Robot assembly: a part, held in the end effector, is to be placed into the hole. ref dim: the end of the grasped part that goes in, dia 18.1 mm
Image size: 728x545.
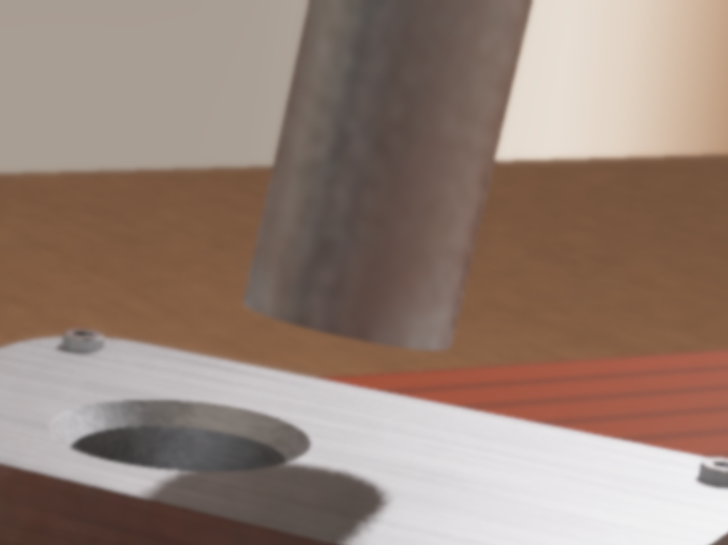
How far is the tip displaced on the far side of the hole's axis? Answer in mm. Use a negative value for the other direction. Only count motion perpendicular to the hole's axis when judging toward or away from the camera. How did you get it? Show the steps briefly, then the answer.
Tip at (346, 324), hole at (179, 433)
Gap along the axis ≈ 11.7 mm
Pushed straight in, it lands at (334, 455)
Its miss has a component of 10.2 px toward the camera
Scale that way ≈ 3.07 px/mm
Offset = 10.2 / 3.07 = 3.3 mm
=> -3.3
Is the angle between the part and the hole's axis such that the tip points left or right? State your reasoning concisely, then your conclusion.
Tip at (346, 324)
20 mm back along its center line: (399, 90)
If it were straight, that would be at (368, 87)
The difference has a component of 32.5 px right
At about 12.11 px/mm, that's 32.5 / 12.11 = 2.7 mm
Its back end leans asin(2.7 / 20) = 8° that way, so its tip points left
=> left
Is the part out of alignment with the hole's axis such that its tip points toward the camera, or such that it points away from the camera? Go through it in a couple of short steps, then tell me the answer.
If it were straight, the part would be seen about 77° from end-on
It's seen about 83° from end-on
Its back end leans 83 - 77 = 6° away from the camera, so its tip points toward the camera
=> toward
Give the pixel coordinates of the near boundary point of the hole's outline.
(173, 463)
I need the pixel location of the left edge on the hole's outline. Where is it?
(71, 425)
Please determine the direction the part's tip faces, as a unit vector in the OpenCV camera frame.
[-0.19, 0.95, 0.25]
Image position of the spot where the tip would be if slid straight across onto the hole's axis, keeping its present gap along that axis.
(188, 304)
